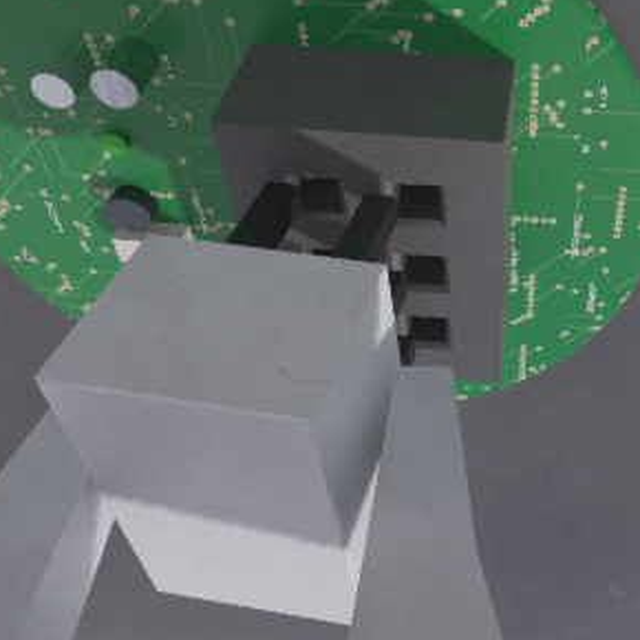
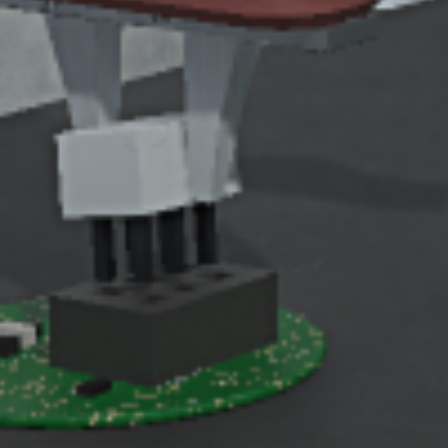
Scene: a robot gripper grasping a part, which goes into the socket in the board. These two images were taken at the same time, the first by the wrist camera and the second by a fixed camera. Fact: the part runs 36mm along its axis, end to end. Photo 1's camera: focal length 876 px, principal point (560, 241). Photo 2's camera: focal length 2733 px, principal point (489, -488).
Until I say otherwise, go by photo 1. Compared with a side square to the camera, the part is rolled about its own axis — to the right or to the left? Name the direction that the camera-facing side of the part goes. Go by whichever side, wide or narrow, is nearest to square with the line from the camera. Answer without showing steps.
Left
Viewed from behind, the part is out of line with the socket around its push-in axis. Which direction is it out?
Counterclockwise
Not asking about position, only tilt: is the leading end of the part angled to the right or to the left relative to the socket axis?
Right
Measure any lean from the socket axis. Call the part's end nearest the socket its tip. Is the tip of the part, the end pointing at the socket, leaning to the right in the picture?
Yes
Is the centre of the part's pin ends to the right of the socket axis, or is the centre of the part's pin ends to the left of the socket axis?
Left
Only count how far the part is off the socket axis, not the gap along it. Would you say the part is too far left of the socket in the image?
Yes
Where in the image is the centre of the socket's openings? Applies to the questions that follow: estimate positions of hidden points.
(375, 271)
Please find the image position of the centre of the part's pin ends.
(347, 274)
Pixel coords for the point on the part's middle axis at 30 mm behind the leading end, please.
(246, 472)
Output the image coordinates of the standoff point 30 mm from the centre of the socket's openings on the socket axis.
(322, 476)
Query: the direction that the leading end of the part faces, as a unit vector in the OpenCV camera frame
[0.16, -0.65, 0.74]
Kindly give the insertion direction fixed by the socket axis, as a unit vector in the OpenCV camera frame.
[0.04, -0.70, 0.71]
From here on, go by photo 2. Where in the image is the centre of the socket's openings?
(164, 283)
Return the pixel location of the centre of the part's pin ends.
(157, 272)
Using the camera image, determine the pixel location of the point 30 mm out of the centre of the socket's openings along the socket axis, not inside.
(162, 158)
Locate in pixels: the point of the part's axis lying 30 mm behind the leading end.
(148, 146)
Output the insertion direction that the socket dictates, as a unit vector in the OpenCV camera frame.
[0.01, 1.00, -0.02]
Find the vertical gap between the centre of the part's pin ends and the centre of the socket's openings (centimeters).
0.2 cm
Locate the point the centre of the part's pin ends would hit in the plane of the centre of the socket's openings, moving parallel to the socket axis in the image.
(157, 280)
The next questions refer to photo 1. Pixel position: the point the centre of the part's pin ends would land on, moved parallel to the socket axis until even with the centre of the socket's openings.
(350, 263)
